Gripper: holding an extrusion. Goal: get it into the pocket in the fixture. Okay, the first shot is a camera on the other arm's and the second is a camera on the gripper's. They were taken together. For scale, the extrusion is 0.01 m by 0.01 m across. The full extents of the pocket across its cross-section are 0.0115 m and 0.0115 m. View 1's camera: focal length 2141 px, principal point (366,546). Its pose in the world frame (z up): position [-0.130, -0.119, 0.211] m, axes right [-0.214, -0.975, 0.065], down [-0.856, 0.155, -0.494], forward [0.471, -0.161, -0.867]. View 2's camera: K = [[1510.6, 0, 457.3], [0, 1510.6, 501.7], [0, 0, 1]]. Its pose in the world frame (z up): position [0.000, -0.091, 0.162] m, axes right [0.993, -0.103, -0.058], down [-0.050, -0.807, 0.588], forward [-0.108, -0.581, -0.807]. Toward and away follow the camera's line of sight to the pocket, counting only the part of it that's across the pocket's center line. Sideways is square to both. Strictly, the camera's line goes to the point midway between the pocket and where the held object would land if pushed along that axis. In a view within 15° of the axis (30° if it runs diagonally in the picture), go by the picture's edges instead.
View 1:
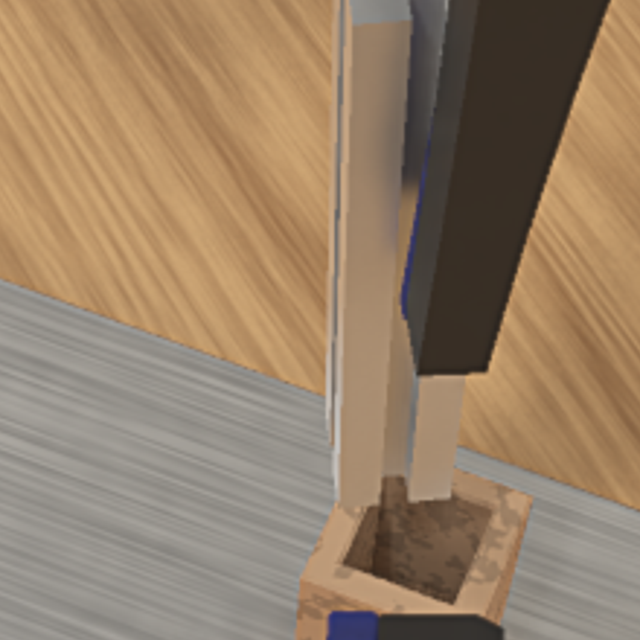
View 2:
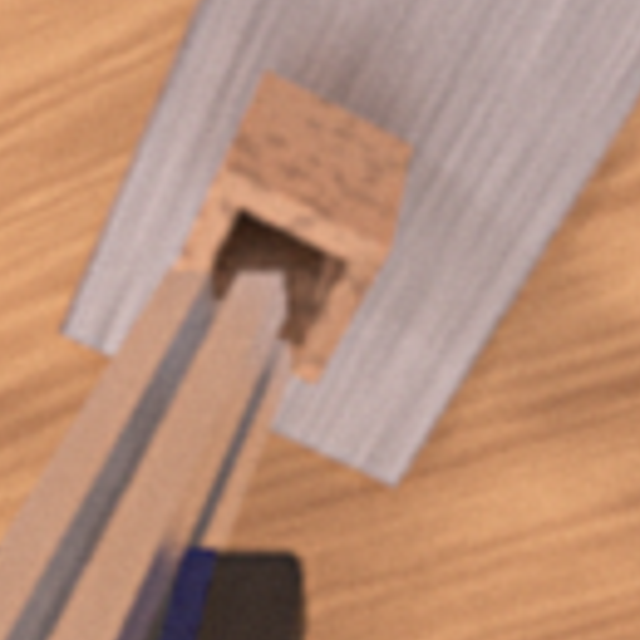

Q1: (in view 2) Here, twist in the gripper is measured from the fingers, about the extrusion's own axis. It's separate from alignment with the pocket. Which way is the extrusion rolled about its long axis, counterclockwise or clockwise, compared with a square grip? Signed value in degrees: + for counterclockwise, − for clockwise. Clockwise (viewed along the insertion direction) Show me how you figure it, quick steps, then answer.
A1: Across its tip, its midline runs from (173,322) to (287,326)
Square in the fingers, that would run from (173,322) to (287,326)
So it's rolled about 0°
=> 0
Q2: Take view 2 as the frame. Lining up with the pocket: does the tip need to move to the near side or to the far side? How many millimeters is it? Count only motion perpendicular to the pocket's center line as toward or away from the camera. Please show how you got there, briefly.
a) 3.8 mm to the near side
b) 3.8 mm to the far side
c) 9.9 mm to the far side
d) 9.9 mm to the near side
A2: View 2: tip at (230,324), pocket at (270,282)
View 1: tip at (387,454), pocket at (419,534)
Let g be the gap along the axis, d the offset away from view 2's camera, and s the offset to the right in view 2
s ≈ -2.2 mm
In view 2 it looks 4.6 mm out along the axis: 0.49 g + 0.87 d + 0.01 s = 4.6
In view 1 it looks -4.0 mm across the axis (right is positive): 1.0 d + 0.1 s = -4.0
Solving: g = 16.1 mm, d = -3.8 mm
=> b
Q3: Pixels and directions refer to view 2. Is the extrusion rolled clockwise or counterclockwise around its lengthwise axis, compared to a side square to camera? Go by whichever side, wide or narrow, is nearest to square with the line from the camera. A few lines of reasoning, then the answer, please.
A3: Across its tip, its midline runs from (173,322) to (287,326)
Square to the camera, that would run from (177,297) to (282,350)
So it's rolled about 28° counterclockwise
=> counterclockwise
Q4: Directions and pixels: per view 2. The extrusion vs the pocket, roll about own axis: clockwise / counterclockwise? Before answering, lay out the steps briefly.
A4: Across its tip, its midline runs from (173,322) to (287,326)
Matched to the pocket, that would run from (177,297) to (282,350)
So it's rolled about 28° counterclockwise
=> counterclockwise
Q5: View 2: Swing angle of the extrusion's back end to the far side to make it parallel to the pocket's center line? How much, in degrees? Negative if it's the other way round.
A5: 1
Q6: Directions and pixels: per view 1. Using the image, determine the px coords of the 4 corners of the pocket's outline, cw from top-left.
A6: (384,468), (494,508), (454,603), (341,561)
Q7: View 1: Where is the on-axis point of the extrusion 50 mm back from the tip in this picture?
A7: (412,95)
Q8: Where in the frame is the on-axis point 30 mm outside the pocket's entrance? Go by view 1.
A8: (449,356)
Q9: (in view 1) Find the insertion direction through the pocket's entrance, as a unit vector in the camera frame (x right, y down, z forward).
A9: [-0.07, 0.49, 0.87]
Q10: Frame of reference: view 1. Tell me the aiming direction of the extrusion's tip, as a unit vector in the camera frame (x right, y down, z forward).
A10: [-0.03, 0.45, 0.89]
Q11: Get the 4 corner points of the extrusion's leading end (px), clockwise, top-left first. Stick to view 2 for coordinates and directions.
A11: (167,269), (283,273), (290,377), (179,372)
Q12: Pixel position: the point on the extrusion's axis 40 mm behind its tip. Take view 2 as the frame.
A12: (91,603)
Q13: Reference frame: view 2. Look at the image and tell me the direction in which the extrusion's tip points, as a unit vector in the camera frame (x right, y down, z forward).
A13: [0.10, -0.55, 0.83]
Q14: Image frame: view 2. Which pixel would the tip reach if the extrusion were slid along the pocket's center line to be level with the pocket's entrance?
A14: (260,241)
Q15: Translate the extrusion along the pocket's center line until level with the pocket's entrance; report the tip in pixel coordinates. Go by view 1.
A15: (374,543)
